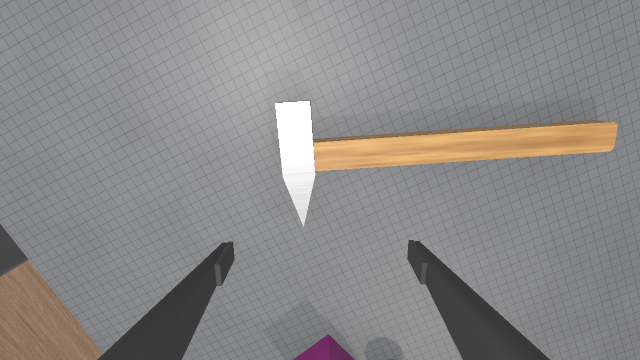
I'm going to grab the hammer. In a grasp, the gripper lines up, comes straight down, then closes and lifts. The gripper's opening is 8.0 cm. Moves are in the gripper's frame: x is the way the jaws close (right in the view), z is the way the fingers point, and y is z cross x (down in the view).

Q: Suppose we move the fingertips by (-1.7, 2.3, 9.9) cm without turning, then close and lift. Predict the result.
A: The fingers miss it, and close on air.

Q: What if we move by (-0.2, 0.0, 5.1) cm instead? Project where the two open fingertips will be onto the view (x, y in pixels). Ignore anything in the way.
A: (252, 210) and (383, 209)

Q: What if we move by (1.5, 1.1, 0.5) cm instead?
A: (268, 265) and (434, 264)
